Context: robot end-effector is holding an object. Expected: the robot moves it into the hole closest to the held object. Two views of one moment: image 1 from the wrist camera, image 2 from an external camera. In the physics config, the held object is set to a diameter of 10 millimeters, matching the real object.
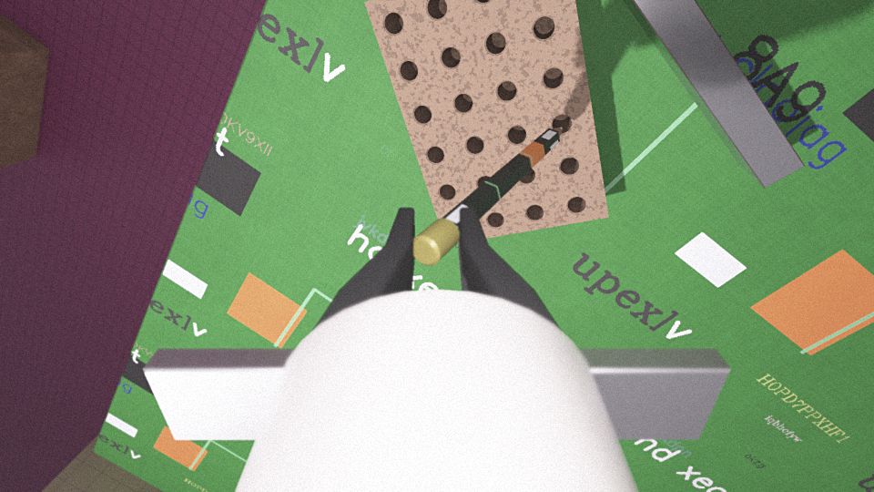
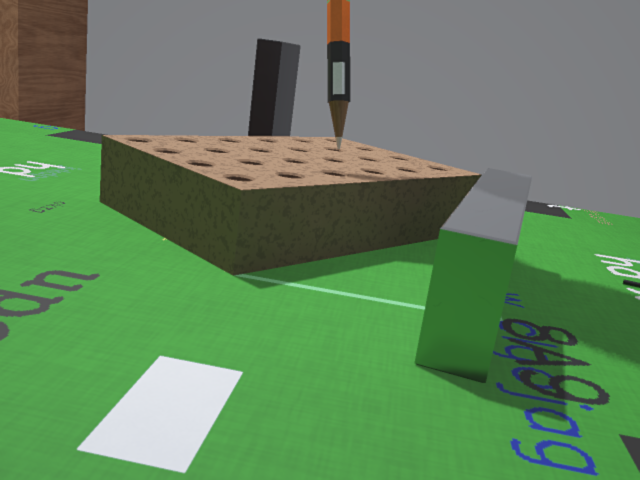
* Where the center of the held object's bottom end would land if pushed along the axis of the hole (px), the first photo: [561, 123]
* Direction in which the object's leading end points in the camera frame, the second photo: [0.00, 1.00, 0.03]
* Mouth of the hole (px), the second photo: [334, 173]
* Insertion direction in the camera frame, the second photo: [-0.13, 0.95, 0.28]
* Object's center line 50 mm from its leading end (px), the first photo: [531, 155]
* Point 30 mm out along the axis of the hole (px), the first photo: [563, 140]
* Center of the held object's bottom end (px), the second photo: [338, 149]
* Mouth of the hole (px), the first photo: [561, 124]
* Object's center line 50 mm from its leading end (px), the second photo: [338, 30]
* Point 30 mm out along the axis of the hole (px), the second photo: [344, 102]
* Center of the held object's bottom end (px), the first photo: [561, 128]
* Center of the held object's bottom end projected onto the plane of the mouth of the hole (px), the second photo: [335, 172]
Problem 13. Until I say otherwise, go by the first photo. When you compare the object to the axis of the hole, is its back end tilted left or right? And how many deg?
Left, 17°
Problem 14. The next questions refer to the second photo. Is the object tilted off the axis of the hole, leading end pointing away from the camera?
No
